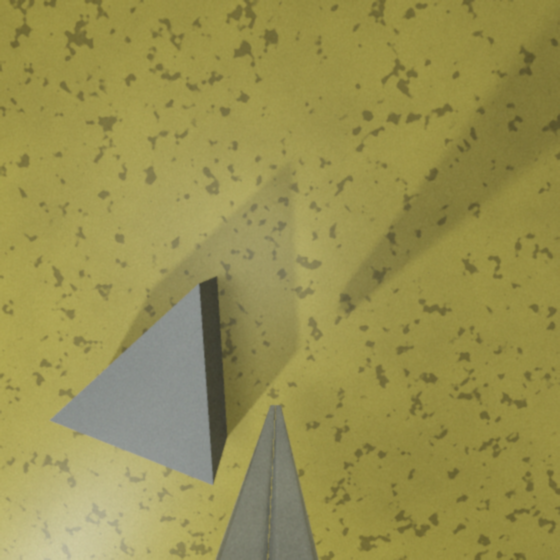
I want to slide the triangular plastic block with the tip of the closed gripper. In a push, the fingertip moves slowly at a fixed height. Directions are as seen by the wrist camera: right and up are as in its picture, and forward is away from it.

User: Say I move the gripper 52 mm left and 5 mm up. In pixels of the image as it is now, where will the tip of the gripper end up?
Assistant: (144, 400)

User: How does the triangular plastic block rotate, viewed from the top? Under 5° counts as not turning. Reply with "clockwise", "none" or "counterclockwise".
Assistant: clockwise
